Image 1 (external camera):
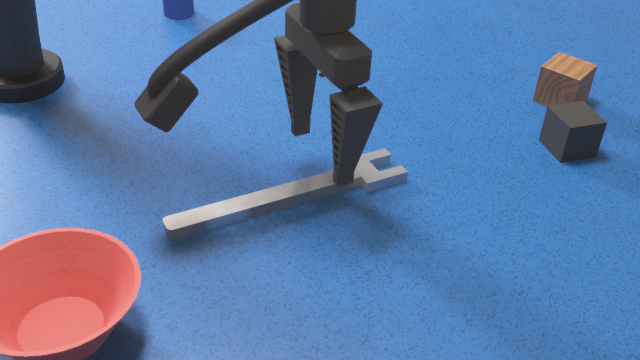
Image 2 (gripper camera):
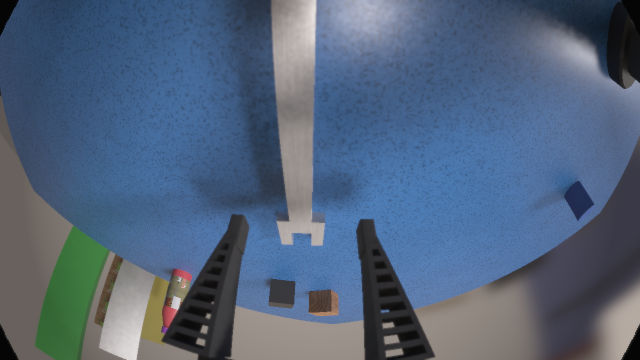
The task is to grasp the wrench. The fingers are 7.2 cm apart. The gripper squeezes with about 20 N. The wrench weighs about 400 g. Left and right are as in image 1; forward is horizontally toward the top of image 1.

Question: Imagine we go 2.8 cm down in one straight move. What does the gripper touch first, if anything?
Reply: Nothing
